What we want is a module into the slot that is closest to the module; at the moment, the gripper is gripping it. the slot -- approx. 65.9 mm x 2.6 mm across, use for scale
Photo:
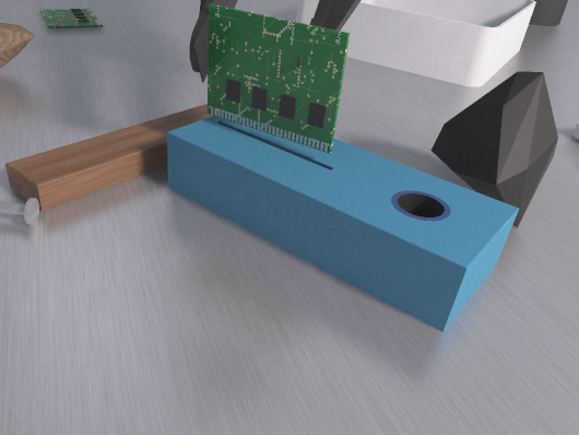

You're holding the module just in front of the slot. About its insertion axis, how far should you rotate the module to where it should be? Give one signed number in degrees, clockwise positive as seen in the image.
+5.1°

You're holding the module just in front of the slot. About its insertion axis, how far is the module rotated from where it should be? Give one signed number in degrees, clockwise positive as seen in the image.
-5.1°

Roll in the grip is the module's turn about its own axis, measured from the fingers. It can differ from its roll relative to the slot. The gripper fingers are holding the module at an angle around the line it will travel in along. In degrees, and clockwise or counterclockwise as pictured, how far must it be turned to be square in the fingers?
18.2 degrees, counterclockwise

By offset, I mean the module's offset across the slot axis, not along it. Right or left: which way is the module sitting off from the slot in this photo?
left
